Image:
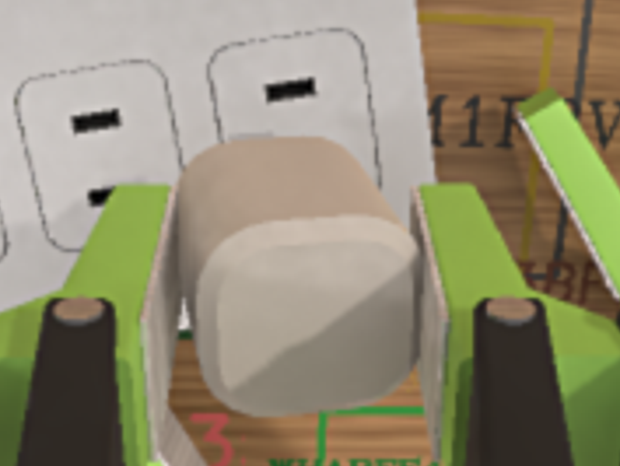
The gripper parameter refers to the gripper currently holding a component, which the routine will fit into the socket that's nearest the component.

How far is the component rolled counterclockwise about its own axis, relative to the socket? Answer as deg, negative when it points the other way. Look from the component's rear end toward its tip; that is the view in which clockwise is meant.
-8.4
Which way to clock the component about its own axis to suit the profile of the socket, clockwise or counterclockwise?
Counterclockwise
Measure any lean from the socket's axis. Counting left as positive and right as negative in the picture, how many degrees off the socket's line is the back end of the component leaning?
-8.3°
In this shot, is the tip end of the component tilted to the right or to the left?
It's tilted to the left.
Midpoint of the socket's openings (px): (296, 128)
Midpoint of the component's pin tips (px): (250, 180)
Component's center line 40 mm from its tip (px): (305, 301)
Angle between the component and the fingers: 10.9°
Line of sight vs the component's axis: 21.9°
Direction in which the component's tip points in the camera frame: [-0.21, -0.39, 0.89]
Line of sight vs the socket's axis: 19.3°
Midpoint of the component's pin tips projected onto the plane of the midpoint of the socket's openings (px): (248, 131)
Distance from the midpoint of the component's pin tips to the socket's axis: 7.5 mm
